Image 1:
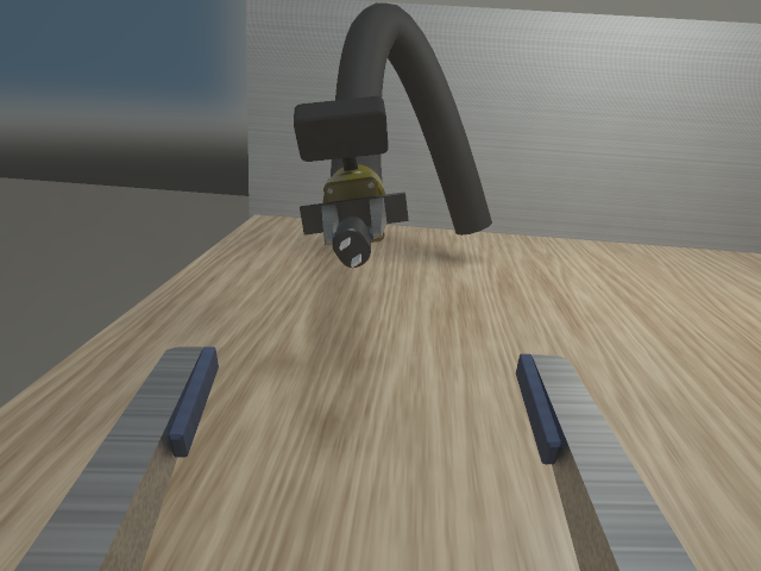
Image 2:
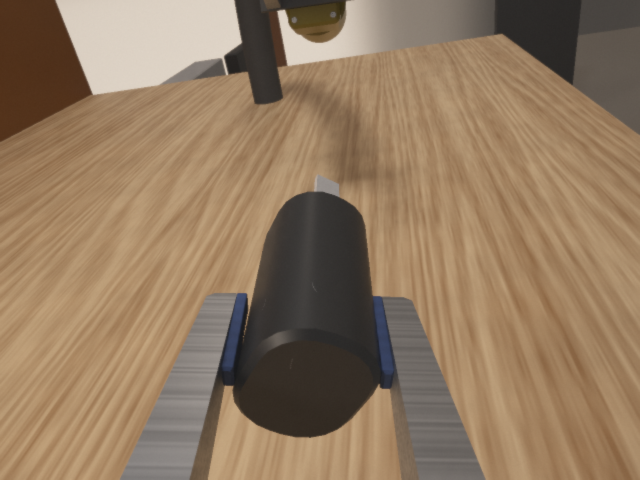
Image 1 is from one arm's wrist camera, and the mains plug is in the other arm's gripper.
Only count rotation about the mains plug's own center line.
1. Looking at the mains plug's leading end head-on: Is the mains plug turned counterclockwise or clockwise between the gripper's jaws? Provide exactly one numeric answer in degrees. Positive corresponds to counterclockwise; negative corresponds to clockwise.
+25

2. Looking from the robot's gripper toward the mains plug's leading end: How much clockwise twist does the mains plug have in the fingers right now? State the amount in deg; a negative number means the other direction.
+25

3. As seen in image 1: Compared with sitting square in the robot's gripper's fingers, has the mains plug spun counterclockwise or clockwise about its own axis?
Counterclockwise

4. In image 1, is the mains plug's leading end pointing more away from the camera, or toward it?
Toward

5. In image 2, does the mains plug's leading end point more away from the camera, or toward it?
Away
